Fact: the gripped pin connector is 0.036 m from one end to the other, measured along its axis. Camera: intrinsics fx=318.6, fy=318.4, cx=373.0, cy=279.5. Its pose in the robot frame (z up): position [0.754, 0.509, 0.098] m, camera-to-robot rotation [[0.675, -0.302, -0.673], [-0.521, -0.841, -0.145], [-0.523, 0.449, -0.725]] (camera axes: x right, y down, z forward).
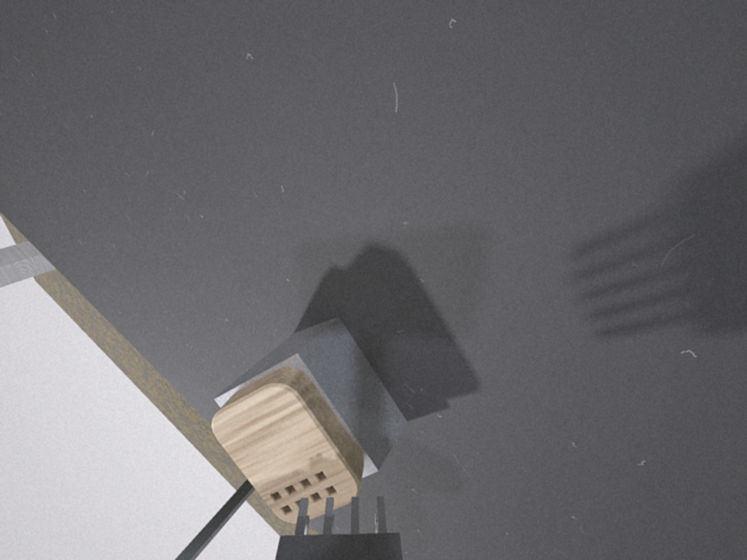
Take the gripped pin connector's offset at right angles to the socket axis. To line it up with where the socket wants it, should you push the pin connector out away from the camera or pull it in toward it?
Push out
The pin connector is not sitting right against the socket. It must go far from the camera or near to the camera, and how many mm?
Far from the camera, by 30 mm.
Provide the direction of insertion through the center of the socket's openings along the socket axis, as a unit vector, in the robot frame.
[-0.52, 0.00, -0.86]
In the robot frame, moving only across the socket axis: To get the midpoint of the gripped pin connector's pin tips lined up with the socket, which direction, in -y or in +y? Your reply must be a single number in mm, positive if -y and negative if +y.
10
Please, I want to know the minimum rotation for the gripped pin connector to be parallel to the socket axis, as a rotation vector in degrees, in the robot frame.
[-8, -4, 5]
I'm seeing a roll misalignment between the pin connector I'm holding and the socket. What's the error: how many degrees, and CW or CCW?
34° CW
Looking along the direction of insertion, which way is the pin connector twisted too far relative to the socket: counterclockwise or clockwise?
clockwise
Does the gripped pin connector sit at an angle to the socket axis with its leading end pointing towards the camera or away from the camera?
towards
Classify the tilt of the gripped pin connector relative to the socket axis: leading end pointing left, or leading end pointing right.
left
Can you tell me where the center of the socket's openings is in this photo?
(303, 493)
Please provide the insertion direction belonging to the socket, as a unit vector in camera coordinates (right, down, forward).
[0.10, -0.23, 0.97]
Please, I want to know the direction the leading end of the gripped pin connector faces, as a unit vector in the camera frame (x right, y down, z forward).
[-0.04, -0.33, 0.94]
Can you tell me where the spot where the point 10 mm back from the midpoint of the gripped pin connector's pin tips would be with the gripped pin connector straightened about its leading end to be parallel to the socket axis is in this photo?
(336, 539)
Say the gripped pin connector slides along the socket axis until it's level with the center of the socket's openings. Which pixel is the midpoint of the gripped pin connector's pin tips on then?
(355, 447)
